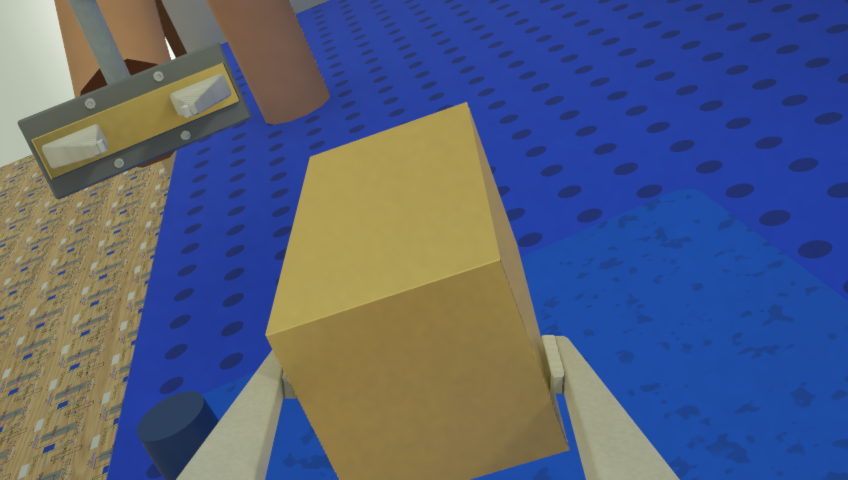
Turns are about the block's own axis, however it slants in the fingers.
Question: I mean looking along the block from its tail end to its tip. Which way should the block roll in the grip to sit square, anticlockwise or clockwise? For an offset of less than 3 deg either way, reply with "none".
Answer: clockwise
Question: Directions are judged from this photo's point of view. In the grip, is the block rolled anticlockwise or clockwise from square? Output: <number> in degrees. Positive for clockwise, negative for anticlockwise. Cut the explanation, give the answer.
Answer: -19
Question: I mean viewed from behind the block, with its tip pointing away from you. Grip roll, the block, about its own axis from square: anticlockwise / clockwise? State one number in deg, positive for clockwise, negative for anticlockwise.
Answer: -19
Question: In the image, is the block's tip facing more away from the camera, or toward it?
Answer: away
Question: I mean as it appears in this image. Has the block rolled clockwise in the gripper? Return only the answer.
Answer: no
